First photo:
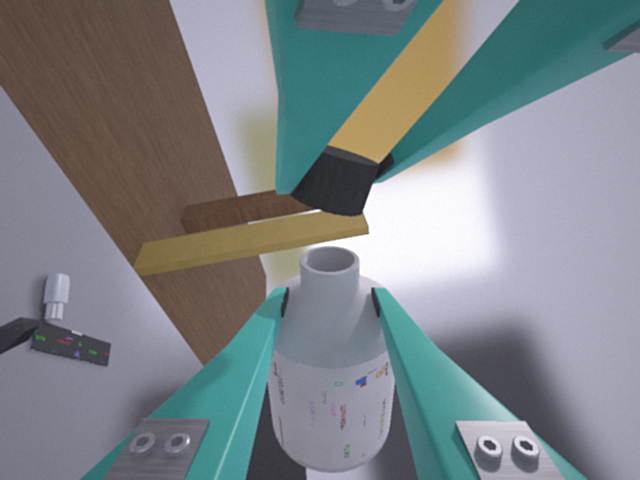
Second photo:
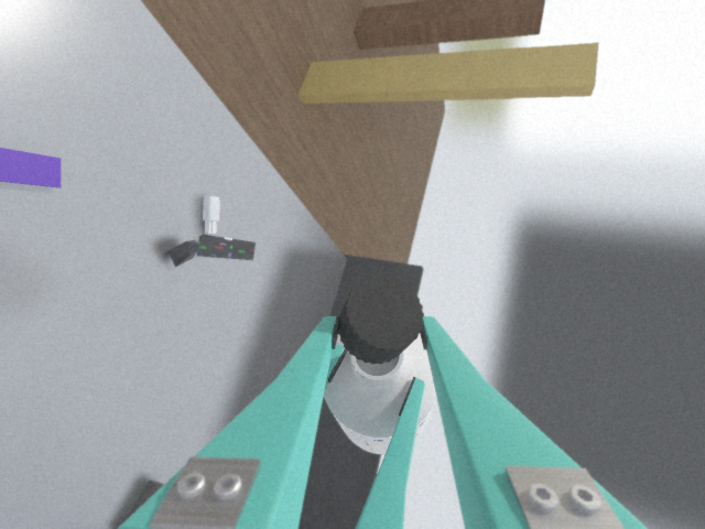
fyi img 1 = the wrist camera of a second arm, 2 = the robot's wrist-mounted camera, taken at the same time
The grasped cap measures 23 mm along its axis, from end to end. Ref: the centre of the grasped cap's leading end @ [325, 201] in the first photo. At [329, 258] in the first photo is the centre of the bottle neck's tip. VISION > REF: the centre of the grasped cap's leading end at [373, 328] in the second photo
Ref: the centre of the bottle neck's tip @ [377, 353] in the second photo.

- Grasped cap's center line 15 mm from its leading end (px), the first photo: [335, 170]
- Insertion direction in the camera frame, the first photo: [0.02, 0.90, 0.44]
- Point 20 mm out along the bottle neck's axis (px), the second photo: [375, 340]
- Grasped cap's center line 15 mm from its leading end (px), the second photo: [380, 317]
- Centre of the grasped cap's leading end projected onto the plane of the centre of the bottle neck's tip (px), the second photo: [375, 350]
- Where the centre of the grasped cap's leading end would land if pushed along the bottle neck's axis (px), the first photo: [326, 257]

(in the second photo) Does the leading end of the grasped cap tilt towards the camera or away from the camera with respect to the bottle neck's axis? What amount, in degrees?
5 degrees away

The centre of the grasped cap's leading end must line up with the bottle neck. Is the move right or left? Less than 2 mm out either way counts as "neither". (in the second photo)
neither

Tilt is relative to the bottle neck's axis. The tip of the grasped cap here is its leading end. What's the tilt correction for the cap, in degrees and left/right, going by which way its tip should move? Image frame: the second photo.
17° right

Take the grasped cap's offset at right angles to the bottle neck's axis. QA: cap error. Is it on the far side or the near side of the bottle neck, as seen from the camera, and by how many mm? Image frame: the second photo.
Far side, 2.2 mm

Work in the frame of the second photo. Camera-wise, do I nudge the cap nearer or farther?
nearer

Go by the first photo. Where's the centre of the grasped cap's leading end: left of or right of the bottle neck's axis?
Left

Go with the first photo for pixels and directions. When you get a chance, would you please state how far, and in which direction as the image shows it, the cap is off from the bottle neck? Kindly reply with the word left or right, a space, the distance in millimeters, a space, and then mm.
left 1.6 mm
